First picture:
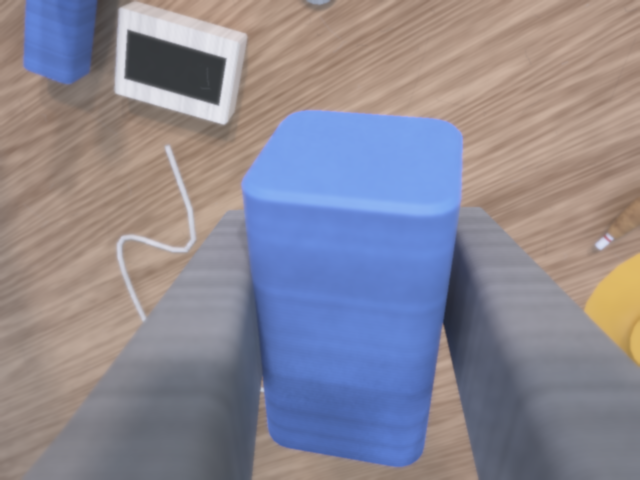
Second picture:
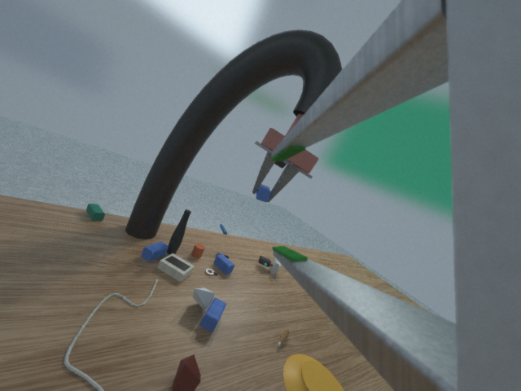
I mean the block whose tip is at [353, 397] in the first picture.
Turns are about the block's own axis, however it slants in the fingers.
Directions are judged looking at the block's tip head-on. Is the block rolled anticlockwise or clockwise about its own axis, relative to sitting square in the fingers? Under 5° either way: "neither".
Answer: Anticlockwise
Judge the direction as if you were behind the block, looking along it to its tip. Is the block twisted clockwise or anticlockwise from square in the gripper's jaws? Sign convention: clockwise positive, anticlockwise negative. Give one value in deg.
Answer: 12
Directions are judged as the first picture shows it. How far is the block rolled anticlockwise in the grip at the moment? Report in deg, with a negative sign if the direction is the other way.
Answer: -12
